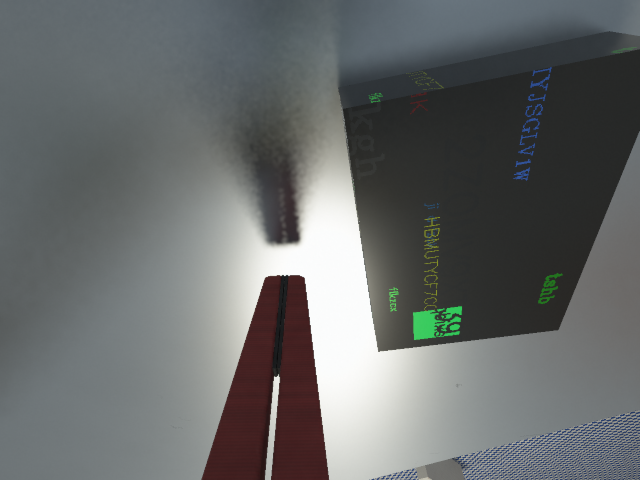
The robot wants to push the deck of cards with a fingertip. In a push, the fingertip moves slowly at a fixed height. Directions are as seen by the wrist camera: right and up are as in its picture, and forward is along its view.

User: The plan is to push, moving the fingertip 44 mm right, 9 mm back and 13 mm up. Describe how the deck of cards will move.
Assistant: It slides along with almost no turn.

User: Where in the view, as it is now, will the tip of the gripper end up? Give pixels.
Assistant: [437, 238]

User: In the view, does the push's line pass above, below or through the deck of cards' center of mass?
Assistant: Through it
